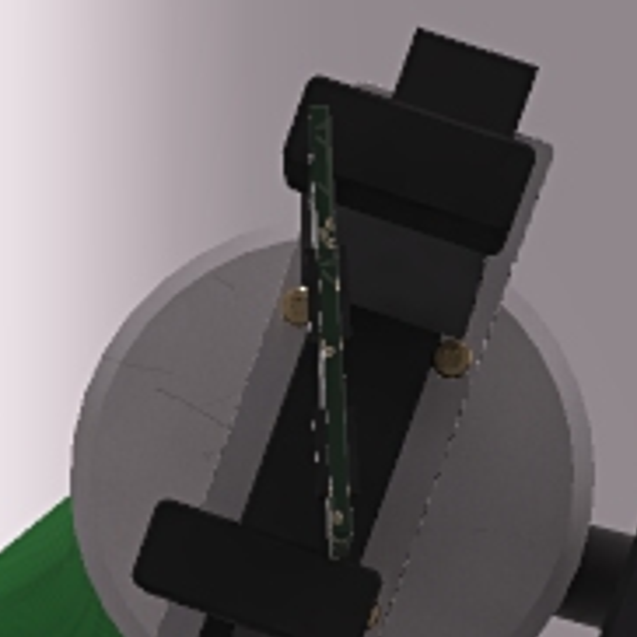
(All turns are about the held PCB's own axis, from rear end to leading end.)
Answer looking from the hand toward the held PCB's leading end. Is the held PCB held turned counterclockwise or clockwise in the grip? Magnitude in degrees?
23 deg clockwise

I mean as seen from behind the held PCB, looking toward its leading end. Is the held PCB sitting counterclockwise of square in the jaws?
No

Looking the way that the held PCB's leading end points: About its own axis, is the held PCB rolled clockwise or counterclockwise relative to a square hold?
Clockwise
